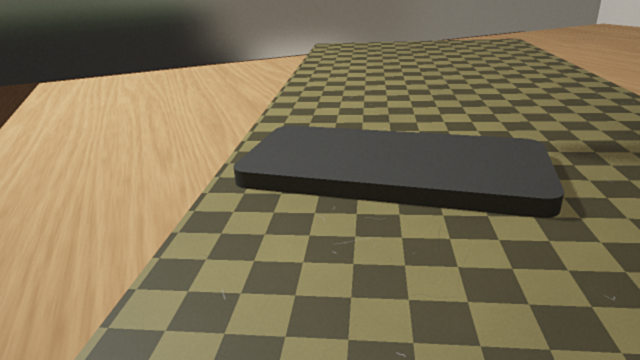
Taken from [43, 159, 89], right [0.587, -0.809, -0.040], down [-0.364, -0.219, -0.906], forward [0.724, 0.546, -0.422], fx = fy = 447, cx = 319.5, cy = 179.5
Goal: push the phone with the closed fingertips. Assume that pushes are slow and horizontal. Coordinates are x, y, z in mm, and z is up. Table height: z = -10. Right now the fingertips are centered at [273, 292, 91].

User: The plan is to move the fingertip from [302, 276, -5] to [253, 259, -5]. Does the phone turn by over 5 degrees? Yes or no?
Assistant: Yes
